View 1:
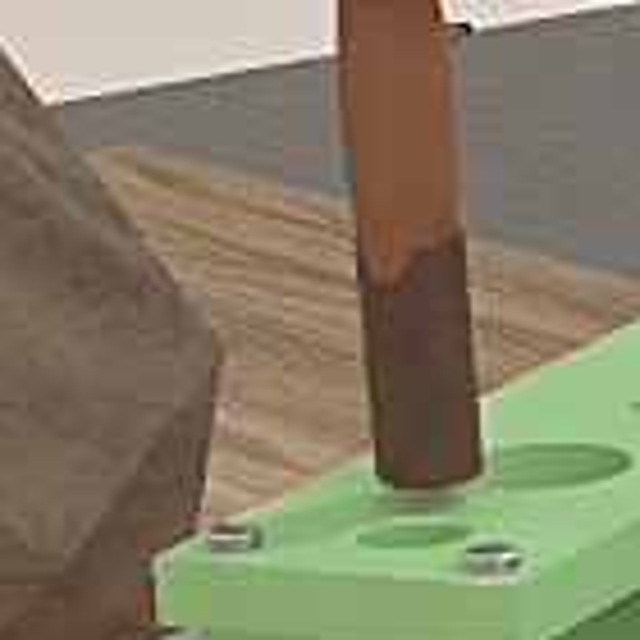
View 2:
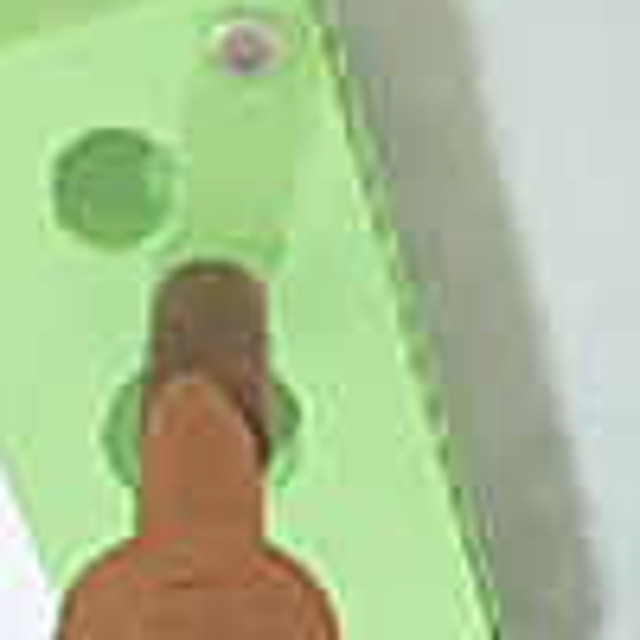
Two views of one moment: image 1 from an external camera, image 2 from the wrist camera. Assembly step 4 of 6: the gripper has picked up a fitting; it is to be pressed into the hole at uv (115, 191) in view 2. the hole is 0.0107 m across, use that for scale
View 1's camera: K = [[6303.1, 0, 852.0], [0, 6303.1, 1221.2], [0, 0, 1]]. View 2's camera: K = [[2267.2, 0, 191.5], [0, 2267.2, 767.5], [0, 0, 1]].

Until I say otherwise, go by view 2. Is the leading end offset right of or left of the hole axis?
right
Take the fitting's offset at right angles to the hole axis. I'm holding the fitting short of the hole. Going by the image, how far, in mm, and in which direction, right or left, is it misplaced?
8.0 mm, right
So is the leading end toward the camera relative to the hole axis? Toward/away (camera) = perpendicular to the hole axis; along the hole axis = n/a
no
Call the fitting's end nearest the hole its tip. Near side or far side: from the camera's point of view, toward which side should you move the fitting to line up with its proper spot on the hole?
Near side
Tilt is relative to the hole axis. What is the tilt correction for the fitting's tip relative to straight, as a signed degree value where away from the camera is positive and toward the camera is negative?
-2°
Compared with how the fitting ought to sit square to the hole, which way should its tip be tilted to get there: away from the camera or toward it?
Toward it
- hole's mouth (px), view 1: [411, 532]
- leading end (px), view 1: [430, 474]
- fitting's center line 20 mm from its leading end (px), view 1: [411, 269]
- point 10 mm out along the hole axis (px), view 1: [403, 427]
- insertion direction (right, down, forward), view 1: [0.05, 0.93, 0.36]
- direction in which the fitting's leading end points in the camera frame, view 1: [0.06, 0.91, 0.40]
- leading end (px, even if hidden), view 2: [209, 311]
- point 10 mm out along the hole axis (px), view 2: [112, 249]
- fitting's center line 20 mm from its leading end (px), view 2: [204, 430]
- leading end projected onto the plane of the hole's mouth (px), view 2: [209, 298]
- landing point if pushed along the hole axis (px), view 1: [431, 497]
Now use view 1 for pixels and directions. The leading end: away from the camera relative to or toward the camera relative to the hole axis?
away
